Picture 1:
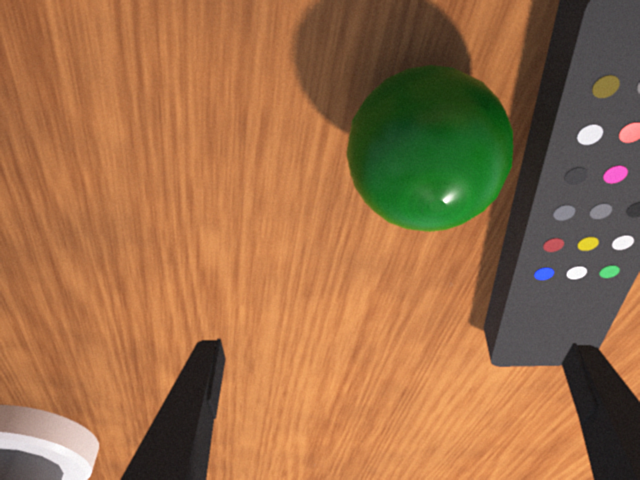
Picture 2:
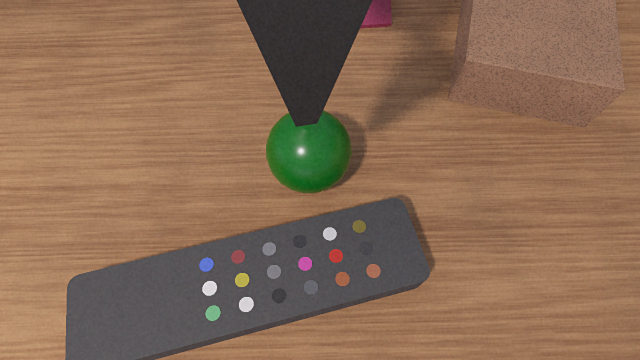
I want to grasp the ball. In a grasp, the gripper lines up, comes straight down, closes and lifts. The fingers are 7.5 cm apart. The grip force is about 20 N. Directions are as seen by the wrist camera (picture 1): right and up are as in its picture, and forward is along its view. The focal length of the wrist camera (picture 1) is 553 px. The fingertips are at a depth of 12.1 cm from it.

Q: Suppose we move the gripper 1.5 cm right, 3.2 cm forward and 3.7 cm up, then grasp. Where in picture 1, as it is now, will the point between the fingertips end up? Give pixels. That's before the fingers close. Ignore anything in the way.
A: (434, 194)

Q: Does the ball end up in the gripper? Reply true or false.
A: false
